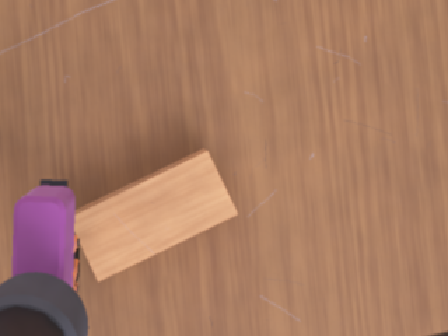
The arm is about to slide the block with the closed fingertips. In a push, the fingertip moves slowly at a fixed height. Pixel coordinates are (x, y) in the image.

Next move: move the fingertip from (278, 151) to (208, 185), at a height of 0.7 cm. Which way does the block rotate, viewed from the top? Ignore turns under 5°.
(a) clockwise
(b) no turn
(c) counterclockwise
b
